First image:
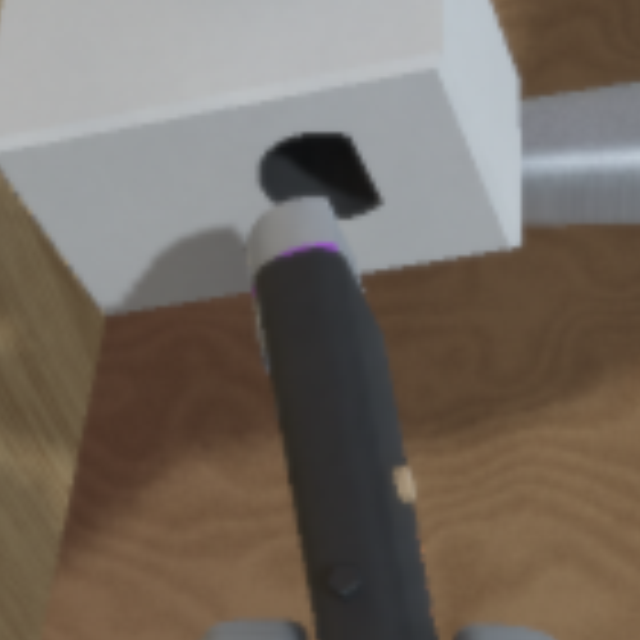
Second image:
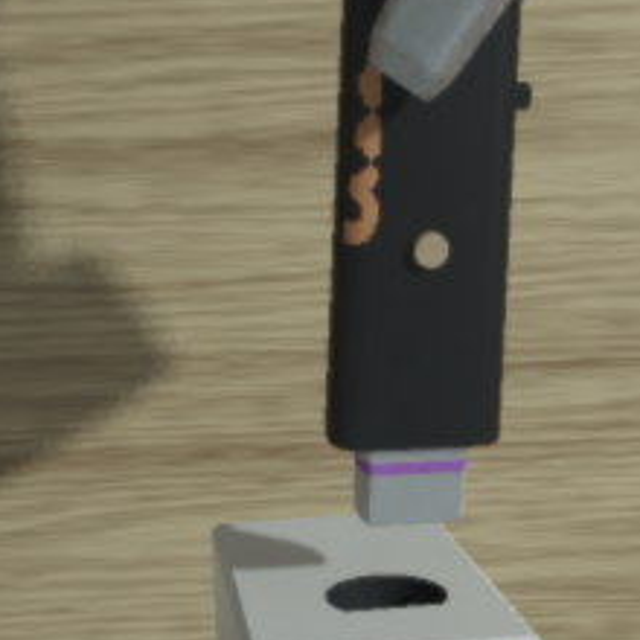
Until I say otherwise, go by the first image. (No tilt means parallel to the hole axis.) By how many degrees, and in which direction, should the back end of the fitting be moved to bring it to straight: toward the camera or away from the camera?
4°, away from the camera
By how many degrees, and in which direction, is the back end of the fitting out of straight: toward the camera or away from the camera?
4°, toward the camera
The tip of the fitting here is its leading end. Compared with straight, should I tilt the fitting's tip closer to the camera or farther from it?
Closer to the camera.
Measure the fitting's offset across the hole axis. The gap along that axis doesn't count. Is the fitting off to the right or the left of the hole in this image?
The left
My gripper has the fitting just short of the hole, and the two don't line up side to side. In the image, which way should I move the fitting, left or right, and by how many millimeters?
Right, 1.0 mm
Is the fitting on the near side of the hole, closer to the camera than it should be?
Yes
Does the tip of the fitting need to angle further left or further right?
Further right
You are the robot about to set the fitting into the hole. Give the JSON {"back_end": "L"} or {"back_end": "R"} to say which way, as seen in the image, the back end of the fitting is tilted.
{"back_end": "R"}
